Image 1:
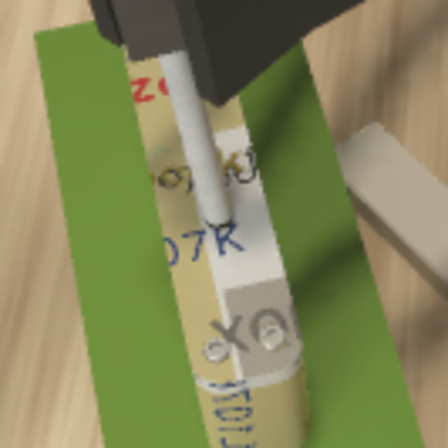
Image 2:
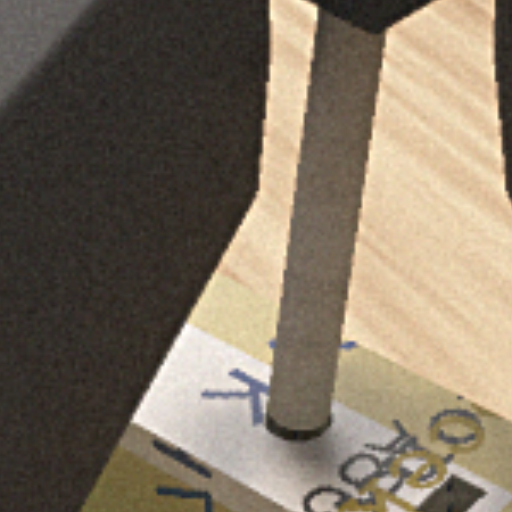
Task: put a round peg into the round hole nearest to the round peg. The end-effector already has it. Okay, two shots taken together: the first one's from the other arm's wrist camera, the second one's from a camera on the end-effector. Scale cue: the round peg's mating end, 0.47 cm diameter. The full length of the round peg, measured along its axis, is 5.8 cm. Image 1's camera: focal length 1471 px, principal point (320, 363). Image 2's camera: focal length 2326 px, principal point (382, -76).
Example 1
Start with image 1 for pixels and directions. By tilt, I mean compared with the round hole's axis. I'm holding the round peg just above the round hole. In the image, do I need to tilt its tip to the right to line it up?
No
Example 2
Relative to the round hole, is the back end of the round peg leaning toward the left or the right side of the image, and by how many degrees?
Toward the left side, 4 degrees
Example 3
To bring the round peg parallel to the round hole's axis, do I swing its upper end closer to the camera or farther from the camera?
closer
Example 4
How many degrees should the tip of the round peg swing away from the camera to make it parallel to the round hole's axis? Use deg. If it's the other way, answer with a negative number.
6
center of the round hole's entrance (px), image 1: (219, 217)
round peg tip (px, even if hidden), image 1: (219, 216)
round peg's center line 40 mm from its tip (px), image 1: (164, 14)
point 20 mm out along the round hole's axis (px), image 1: (205, 132)
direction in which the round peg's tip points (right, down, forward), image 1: [0.13, 0.60, 0.79]
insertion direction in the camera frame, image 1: [0.05, 0.52, 0.85]
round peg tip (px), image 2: (297, 413)
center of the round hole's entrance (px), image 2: (298, 418)
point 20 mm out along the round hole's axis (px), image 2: (293, 192)
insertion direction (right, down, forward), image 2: [0.00, 0.87, 0.48]
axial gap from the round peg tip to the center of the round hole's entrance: 0.4 mm
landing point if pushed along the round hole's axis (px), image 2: (298, 417)
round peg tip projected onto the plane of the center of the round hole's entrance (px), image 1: (219, 217)
